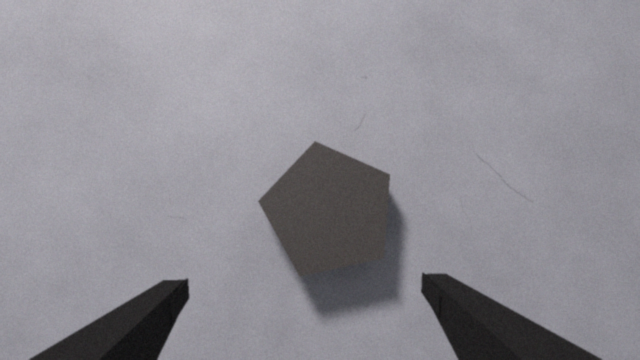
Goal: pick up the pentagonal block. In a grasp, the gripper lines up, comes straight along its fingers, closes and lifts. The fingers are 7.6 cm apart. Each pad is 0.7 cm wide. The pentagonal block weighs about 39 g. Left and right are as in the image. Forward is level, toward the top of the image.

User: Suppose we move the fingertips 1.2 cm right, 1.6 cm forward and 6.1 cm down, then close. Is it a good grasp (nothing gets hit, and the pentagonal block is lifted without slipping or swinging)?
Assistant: Yes.

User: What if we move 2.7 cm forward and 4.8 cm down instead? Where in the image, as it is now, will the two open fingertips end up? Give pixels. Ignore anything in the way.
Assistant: [224, 217] and [388, 214]

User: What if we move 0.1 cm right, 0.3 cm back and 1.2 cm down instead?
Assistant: [202, 292] and [414, 286]

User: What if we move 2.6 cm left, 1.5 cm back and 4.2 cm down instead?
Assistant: [153, 314] and [333, 309]

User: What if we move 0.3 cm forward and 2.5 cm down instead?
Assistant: [209, 274] and [402, 270]

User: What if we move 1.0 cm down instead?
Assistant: [197, 285] and [413, 280]

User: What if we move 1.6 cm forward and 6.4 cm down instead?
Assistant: [229, 242] and [382, 239]
